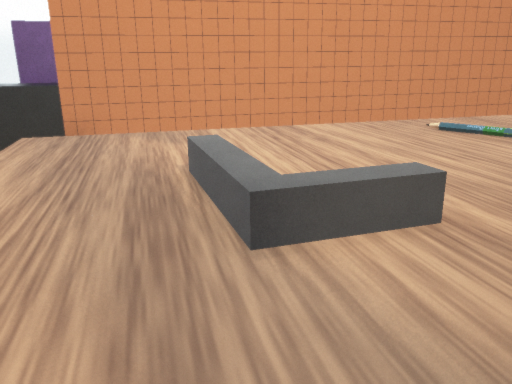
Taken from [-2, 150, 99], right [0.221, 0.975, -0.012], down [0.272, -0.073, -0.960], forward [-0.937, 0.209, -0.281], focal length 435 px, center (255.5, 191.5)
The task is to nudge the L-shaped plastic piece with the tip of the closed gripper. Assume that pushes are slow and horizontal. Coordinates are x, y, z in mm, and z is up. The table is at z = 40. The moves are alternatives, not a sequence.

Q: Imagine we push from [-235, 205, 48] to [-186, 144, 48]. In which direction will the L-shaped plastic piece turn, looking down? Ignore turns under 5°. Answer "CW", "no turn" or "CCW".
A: CCW

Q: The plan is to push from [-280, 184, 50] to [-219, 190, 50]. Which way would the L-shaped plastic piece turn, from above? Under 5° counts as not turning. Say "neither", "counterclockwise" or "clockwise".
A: neither

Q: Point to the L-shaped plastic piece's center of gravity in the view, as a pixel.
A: [267, 183]

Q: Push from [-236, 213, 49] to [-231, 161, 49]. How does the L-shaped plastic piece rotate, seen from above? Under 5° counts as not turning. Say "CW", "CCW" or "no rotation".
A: CCW

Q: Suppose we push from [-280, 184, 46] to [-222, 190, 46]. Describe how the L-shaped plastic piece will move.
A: It slides along with almost no turn.

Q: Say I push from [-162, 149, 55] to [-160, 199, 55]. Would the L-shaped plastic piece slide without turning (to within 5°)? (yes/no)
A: no

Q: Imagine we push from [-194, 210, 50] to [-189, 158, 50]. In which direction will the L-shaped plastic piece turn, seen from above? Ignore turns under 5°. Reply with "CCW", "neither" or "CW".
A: CCW

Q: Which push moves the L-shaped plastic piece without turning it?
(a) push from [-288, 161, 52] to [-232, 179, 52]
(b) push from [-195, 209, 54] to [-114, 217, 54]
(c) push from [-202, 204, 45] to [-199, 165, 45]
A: (a)

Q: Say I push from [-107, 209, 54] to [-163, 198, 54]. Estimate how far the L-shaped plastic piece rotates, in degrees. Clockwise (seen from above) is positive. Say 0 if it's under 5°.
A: 0

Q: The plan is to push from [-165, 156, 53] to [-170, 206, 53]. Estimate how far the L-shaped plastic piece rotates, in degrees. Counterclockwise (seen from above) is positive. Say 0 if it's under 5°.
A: 25
